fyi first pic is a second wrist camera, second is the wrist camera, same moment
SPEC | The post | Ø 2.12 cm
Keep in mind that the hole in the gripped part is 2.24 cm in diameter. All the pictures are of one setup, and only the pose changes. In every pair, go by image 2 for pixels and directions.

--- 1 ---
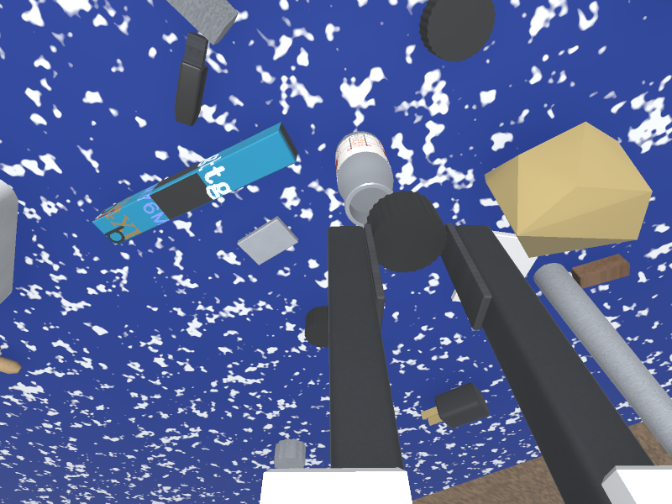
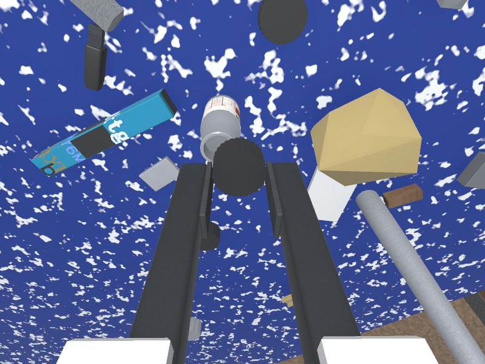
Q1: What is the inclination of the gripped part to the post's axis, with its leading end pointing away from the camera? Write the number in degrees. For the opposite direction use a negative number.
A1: +1
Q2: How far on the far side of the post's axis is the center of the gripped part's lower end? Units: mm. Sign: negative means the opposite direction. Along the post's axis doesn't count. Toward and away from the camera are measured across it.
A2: +2
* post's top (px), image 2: [218, 149]
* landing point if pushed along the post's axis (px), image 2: [238, 152]
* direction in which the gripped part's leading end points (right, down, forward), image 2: [-0.02, -0.57, 0.82]

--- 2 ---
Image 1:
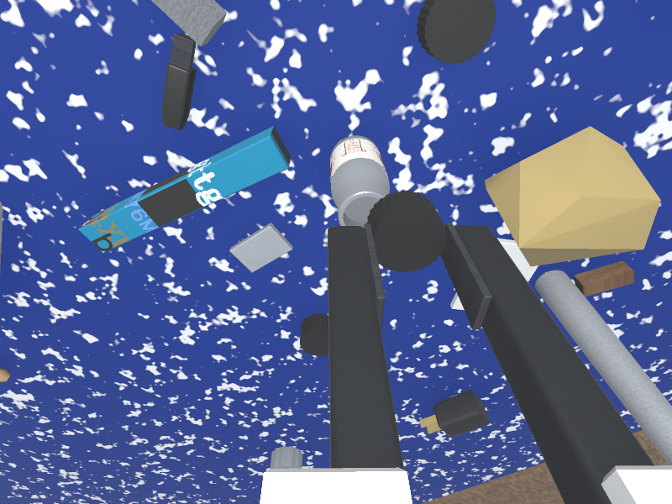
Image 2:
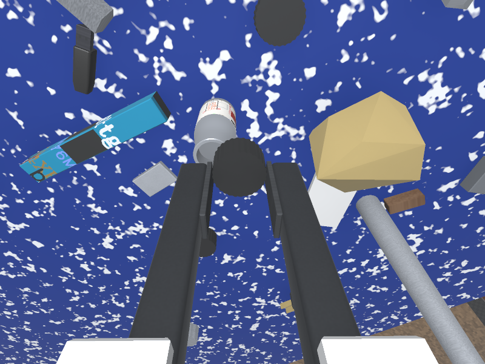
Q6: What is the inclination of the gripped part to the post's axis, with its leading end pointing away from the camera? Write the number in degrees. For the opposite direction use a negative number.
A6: 0
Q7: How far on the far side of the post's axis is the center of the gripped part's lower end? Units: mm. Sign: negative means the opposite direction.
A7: +1
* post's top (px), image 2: [212, 156]
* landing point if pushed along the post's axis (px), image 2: [238, 159]
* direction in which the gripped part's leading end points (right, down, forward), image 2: [0.00, -0.57, 0.82]

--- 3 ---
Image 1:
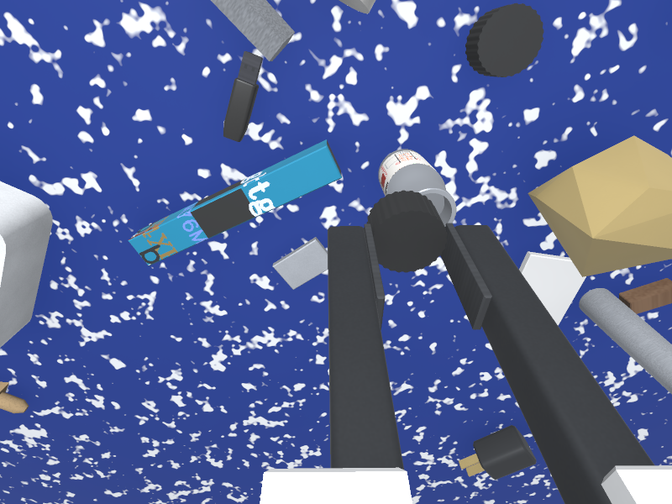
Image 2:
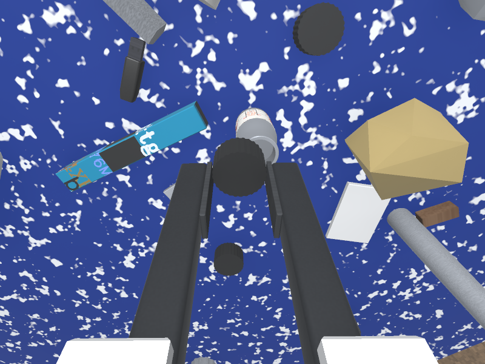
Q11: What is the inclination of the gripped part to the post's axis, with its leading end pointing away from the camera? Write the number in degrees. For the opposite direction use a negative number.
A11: -8
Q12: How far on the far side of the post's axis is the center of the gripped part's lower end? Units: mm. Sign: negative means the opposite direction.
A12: +1
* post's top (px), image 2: [259, 154]
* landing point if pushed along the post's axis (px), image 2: [238, 158]
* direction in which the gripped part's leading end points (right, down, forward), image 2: [0.00, -0.58, 0.82]

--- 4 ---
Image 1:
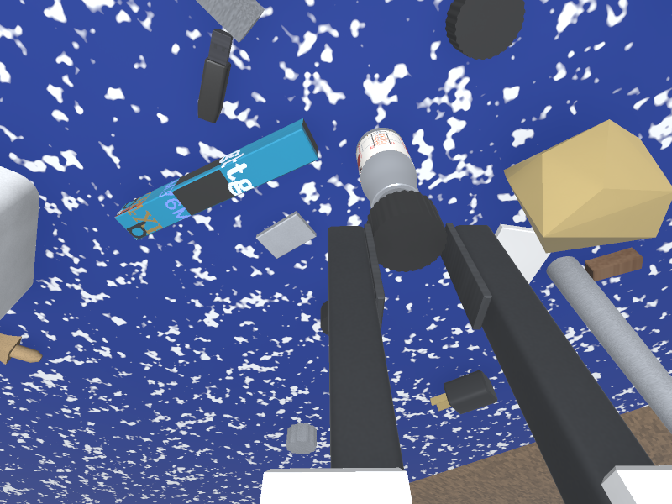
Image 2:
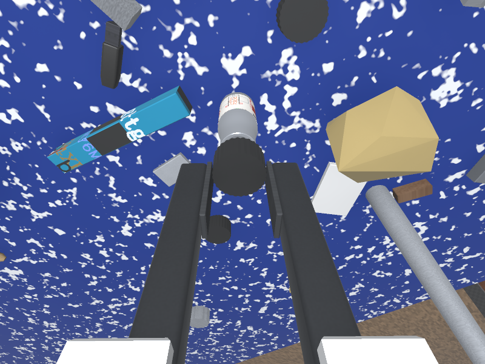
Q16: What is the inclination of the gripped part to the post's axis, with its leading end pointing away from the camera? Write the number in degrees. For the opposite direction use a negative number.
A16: 0
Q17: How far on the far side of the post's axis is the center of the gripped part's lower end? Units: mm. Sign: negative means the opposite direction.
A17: 0
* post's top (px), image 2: [238, 149]
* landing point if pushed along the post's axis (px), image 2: [238, 149]
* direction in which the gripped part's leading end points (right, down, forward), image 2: [-0.01, -0.61, 0.79]

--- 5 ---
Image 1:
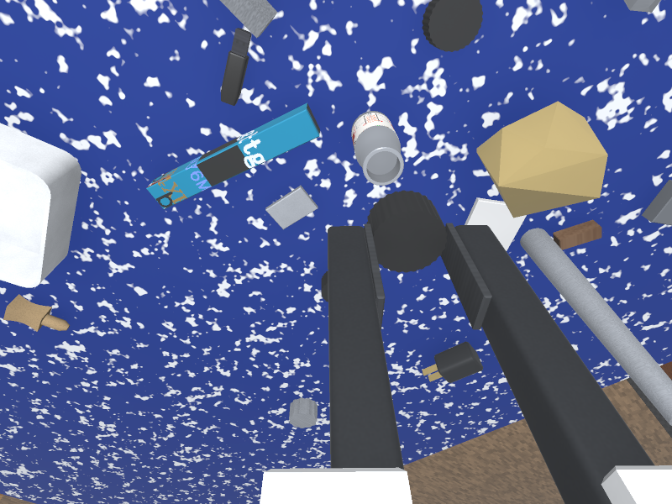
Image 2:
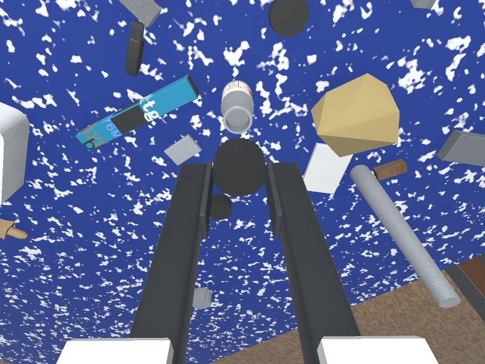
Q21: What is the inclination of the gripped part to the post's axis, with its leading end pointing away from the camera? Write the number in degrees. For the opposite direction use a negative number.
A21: 0
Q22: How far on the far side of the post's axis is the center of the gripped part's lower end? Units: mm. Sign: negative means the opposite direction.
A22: 0
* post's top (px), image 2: [237, 120]
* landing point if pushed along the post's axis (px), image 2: [237, 120]
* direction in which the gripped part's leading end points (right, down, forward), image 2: [0.00, -0.58, 0.82]
